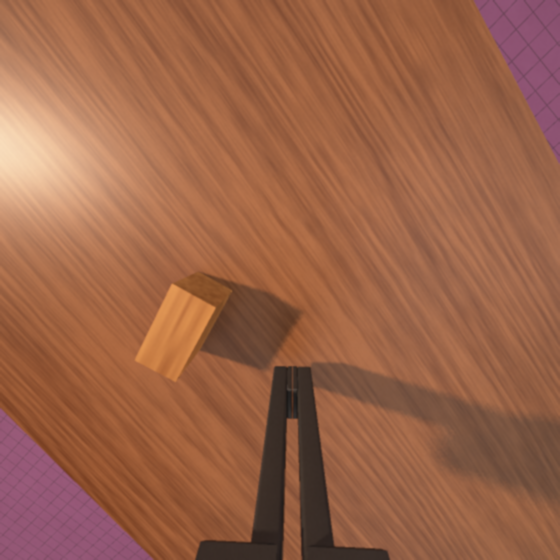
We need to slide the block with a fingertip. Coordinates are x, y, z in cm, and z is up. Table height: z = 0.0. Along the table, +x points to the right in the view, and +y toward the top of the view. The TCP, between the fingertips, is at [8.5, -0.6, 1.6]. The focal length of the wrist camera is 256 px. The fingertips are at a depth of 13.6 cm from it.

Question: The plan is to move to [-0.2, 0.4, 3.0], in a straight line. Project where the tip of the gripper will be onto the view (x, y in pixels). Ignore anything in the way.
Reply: [111, 371]

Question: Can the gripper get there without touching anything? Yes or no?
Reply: No

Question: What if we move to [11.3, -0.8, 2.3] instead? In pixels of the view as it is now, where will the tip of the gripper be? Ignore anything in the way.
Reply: [348, 391]

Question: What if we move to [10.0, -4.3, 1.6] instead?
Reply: [318, 438]
